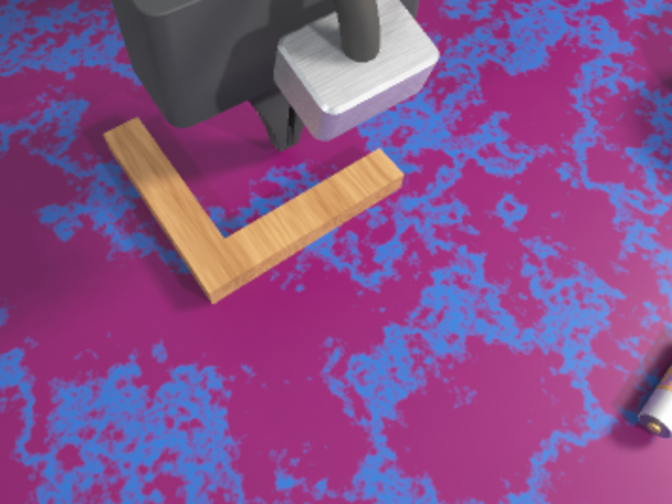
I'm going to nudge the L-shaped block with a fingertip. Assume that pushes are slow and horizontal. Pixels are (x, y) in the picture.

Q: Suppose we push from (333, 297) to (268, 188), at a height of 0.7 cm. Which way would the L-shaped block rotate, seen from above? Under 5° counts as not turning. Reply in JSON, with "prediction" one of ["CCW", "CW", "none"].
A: {"prediction": "CCW"}
